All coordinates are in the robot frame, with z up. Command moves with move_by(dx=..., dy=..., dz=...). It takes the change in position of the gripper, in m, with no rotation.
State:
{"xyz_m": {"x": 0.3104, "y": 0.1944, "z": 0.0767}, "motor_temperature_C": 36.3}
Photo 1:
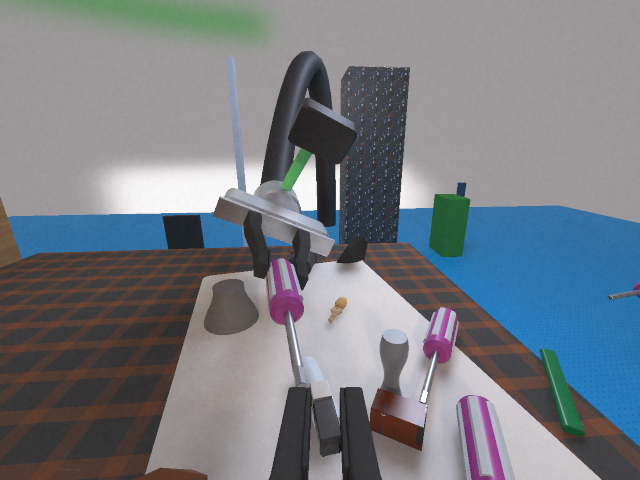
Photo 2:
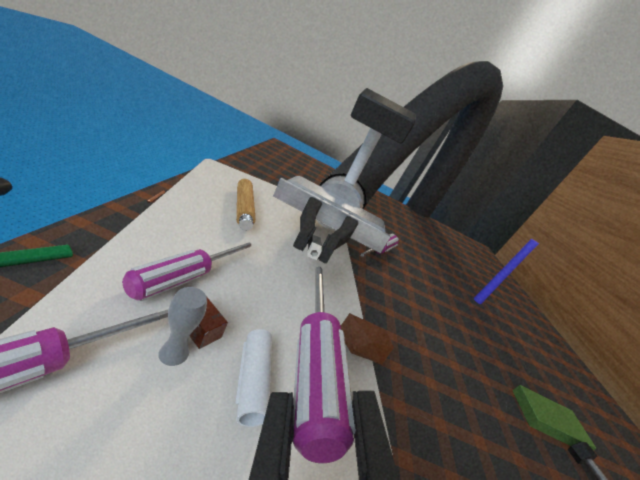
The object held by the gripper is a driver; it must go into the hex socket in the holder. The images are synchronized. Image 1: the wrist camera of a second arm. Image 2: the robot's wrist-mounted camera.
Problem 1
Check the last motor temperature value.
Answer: 36.3 C

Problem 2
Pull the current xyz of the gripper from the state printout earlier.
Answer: {"x": 0.3104, "y": 0.1944, "z": 0.0767}

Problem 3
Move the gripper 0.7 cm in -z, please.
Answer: move_by(dx=0.0000, dy=0.0000, dz=-0.0070)
